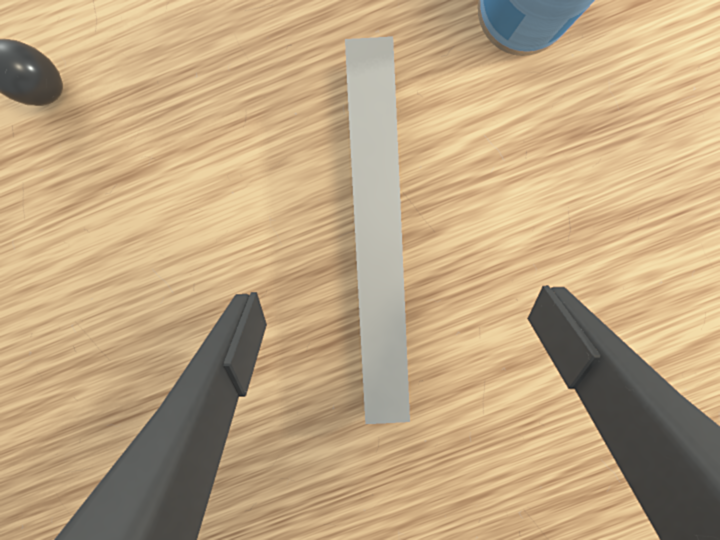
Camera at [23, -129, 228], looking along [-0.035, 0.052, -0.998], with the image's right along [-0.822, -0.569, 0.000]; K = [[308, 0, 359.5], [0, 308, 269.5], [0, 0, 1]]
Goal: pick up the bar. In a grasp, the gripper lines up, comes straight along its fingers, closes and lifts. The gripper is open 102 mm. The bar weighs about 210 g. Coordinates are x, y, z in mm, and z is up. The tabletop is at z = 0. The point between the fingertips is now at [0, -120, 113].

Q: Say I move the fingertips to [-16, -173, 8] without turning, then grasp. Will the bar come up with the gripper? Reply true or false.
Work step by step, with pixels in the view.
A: Open fingertips: [368, 232] and [512, 228]
Their height above the table: 8 mm
Way in: a finger hits the bar at [369, 271].
Answer: false
